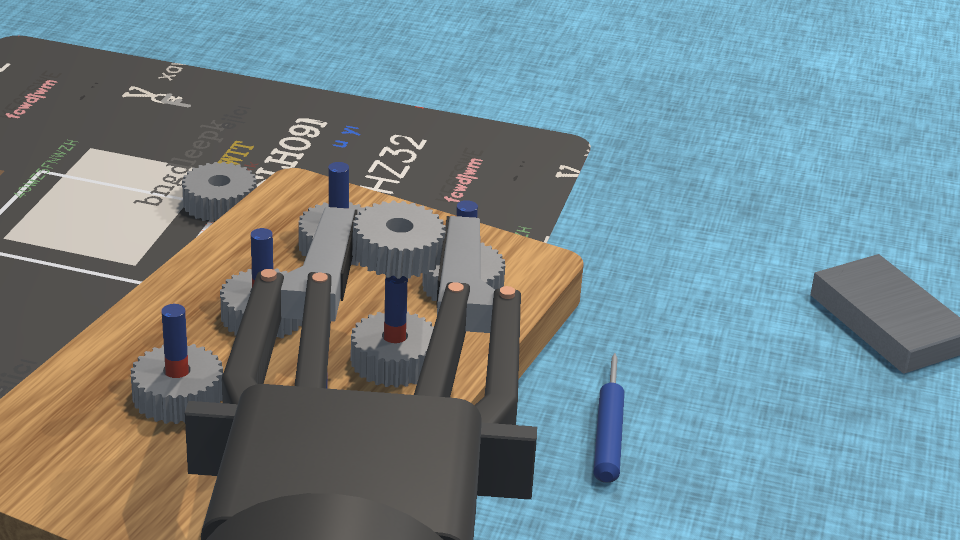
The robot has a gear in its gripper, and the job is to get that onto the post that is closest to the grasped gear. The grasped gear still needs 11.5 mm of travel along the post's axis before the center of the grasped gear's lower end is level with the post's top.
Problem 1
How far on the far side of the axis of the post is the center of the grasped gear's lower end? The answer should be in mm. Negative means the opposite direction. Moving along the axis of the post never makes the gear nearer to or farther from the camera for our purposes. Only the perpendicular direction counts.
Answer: -3.3
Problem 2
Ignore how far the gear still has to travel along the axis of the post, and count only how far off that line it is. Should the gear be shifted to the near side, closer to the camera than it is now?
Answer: No
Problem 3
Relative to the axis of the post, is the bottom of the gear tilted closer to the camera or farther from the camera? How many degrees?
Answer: 0°
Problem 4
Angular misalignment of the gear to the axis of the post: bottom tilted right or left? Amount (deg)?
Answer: left, 3°
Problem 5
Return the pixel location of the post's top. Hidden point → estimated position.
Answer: (396, 277)
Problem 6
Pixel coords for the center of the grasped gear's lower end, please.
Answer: (397, 252)
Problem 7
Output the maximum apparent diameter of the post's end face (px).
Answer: 23 px
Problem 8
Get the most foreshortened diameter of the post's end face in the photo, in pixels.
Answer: 13 px
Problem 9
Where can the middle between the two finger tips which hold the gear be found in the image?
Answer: (401, 225)
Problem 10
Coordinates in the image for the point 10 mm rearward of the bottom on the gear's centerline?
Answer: (399, 225)
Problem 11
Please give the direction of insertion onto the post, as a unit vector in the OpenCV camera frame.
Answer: [-0.05, 0.83, 0.56]
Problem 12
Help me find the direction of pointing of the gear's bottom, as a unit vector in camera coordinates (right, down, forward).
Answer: [-0.10, 0.83, 0.55]
